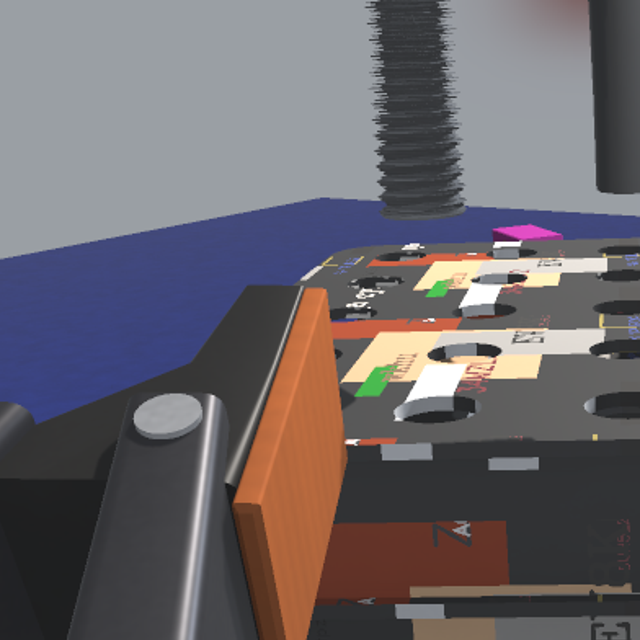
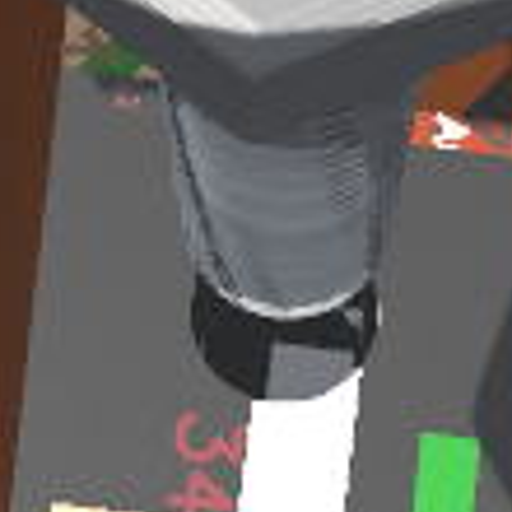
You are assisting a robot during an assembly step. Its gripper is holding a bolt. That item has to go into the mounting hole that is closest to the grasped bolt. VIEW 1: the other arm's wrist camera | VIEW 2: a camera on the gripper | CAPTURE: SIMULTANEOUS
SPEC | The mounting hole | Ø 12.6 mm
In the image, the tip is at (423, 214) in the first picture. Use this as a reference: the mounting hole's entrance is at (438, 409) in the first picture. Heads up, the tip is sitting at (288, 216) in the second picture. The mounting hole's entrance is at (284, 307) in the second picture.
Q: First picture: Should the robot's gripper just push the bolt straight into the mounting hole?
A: Yes. It's lined up and straight, so slide it straight in.
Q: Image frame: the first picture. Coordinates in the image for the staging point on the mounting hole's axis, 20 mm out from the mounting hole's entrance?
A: (427, 271)
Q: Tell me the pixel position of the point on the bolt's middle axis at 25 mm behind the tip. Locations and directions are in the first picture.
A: (409, 20)
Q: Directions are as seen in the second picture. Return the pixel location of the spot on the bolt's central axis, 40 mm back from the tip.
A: (292, 12)
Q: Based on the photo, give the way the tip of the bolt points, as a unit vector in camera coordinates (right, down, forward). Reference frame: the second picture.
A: [-0.02, 0.34, 0.94]
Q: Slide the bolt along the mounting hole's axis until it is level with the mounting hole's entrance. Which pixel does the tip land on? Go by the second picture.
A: (285, 307)
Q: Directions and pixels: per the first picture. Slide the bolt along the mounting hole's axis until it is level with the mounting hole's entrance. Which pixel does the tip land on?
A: (437, 409)
